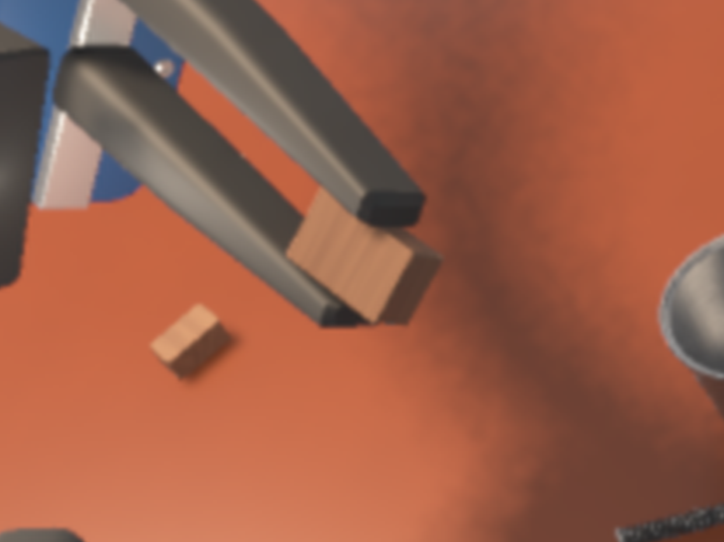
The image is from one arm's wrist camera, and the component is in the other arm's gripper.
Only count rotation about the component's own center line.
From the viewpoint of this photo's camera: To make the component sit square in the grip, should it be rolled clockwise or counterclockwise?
counterclockwise
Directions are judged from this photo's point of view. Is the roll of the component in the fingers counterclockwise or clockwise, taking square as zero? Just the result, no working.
clockwise
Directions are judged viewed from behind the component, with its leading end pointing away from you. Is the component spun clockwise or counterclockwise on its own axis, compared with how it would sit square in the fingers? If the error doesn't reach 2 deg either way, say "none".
counterclockwise
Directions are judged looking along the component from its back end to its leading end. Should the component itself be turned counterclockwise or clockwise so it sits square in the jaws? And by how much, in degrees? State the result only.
clockwise, 14 deg
